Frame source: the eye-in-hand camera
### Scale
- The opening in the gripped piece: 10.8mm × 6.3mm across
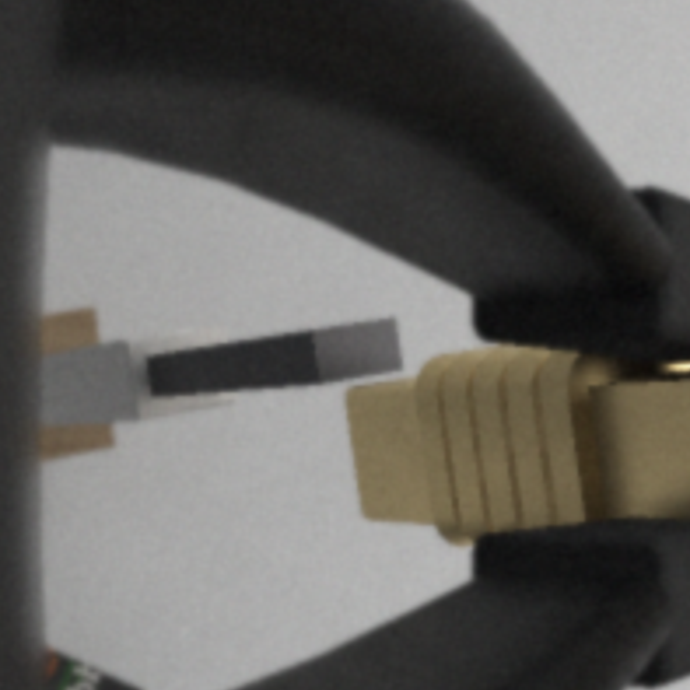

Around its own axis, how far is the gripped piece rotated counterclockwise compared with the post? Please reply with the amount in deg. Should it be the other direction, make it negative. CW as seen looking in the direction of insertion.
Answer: -1

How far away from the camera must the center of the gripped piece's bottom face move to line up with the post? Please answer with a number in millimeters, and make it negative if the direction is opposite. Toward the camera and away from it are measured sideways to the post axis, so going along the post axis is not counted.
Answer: -4.3

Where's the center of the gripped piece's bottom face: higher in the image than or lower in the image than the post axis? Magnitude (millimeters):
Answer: lower, 10.2 mm

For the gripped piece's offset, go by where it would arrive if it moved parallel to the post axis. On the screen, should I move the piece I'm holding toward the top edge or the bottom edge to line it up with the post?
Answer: top

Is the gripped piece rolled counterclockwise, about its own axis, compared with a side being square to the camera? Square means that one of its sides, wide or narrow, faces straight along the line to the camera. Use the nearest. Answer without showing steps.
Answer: yes

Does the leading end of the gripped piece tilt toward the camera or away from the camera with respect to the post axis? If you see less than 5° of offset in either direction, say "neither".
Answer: neither

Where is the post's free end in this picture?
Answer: (358, 350)

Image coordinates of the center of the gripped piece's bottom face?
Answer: (427, 441)

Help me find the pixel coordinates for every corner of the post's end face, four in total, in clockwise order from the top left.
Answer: (312, 330), (396, 316), (403, 370), (320, 385)

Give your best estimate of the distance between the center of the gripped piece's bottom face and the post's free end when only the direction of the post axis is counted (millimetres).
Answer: 7.2 mm

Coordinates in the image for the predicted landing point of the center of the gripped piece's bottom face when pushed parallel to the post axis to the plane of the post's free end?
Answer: (397, 441)
